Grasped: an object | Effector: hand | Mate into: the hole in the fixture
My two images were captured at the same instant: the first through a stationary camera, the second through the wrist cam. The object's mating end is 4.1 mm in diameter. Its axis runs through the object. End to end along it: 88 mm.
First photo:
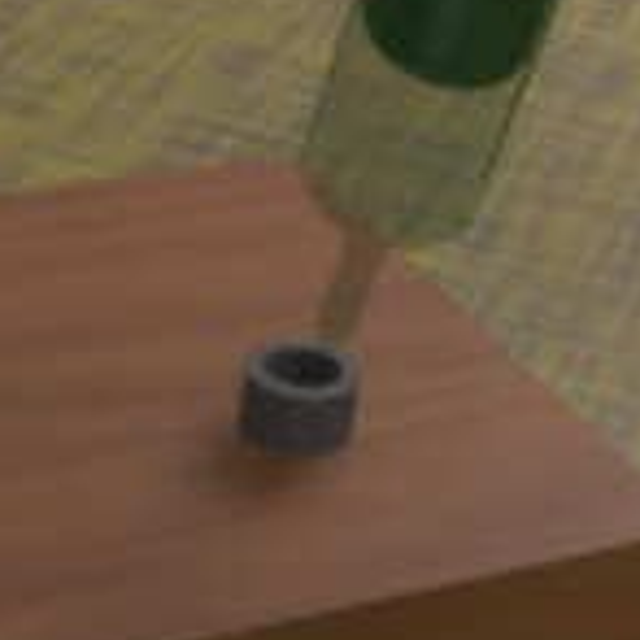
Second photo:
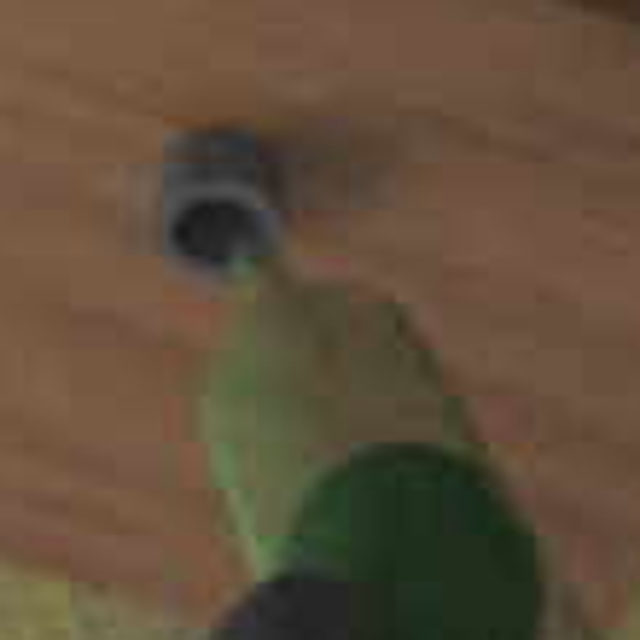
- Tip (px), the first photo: x=333, y=332
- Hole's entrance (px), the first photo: x=303, y=367
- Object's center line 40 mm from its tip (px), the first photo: x=441, y=39
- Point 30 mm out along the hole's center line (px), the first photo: x=341, y=76
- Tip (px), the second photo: x=252, y=251
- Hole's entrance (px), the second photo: x=217, y=232
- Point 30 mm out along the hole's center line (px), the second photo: x=197, y=550
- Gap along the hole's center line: 7 mm
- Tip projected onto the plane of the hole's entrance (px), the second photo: x=254, y=186
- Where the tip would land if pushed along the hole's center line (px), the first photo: x=324, y=399

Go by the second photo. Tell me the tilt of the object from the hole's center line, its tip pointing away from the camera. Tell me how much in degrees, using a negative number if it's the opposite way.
20

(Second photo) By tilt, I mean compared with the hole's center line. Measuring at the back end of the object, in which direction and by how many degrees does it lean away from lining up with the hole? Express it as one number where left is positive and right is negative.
-12°

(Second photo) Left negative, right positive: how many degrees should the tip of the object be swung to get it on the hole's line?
12°

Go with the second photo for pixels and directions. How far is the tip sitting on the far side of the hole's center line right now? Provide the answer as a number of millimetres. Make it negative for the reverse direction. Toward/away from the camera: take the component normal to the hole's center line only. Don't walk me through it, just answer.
-5

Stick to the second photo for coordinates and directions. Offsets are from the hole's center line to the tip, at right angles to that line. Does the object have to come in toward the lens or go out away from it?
out

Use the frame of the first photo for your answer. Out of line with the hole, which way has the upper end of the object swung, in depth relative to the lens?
Toward the lens

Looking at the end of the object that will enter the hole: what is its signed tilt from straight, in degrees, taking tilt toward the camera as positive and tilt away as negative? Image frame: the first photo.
-22°

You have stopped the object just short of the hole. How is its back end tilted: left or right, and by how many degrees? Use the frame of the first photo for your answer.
Right, 8°

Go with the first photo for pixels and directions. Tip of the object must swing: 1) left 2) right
2

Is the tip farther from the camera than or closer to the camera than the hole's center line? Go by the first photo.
Closer
